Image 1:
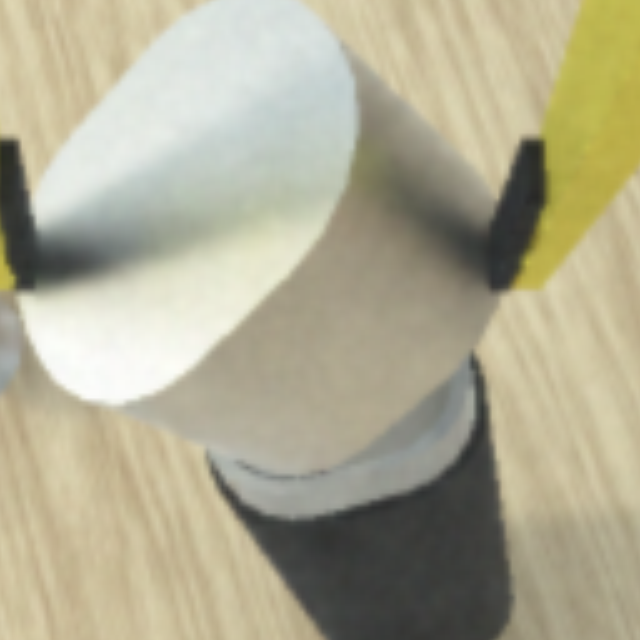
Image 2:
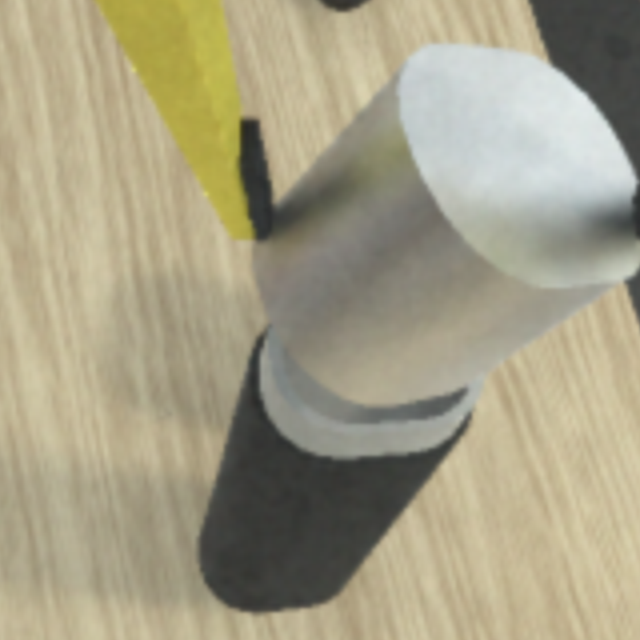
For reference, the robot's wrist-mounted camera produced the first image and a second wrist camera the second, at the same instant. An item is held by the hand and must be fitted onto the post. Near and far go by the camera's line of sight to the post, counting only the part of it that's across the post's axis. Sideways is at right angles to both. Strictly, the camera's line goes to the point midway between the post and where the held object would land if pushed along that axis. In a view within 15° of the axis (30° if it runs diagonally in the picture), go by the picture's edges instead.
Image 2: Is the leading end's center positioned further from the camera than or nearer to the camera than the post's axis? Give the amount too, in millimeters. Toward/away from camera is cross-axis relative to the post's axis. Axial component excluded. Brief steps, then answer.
Image 2: leading end at [377, 298], post at [379, 355]
Image 1: leading end at [343, 310], post at [329, 384]
Let g be the gap along the axis, d the offset away from image 2's camera, and s the offset to the right in image 2
s ≈ -4.0 mm
In image 2 it looks 7.2 mm out along the axis: 0.53 g + 0.85 d + 0.02 s = 7.2
In image 1 it looks 7.4 mm out along the axis: 0.44 g - 0.68 d + 0.59 s = 7.4
Solving: g = 18.0 mm, d = -2.7 mm
So: 2.7 mm nearer
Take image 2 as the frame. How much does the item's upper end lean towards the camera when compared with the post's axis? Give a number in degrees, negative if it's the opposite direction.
-13
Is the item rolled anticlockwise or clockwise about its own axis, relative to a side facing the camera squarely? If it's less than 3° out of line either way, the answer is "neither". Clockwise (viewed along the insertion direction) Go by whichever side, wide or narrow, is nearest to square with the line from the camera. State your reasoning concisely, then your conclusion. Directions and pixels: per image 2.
Across its leading end, its midline runs from [333, 198] to [422, 400]
Square to the camera, that would run from [304, 207] to [448, 386]
So it's rolled about 23° clockwise
So: Clockwise
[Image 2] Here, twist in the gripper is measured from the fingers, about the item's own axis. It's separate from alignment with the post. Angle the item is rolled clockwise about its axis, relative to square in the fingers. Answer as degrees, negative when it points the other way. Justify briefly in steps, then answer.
Across its leading end, its midline runs from [333, 198] to [422, 400]
Square in the fingers, that would run from [378, 209] to [376, 395]
So it's rolled about 30° anticlockwise
So: -30
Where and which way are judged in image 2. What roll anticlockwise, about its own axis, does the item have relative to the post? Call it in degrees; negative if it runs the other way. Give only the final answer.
16
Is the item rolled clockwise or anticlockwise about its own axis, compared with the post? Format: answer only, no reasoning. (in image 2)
Anticlockwise
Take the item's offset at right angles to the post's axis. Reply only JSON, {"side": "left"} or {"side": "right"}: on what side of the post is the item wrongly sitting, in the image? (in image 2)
{"side": "left"}
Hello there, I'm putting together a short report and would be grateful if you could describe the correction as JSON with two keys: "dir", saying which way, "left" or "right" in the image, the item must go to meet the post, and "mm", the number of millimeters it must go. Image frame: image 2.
{"dir": "right", "mm": 4.0}
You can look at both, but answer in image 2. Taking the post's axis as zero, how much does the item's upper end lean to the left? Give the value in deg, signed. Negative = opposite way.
-18
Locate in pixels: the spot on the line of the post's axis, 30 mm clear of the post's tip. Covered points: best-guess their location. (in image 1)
[285, 273]
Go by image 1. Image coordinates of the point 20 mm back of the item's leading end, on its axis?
[249, 250]
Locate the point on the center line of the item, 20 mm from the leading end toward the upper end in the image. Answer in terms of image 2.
[464, 224]
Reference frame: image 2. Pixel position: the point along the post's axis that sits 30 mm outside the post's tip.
[431, 253]
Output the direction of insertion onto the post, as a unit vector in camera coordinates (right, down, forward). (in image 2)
[-0.26, 0.29, 0.92]
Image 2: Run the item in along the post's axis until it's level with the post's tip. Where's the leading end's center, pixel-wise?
[351, 356]
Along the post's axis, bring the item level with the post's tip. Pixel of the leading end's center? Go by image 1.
[364, 374]
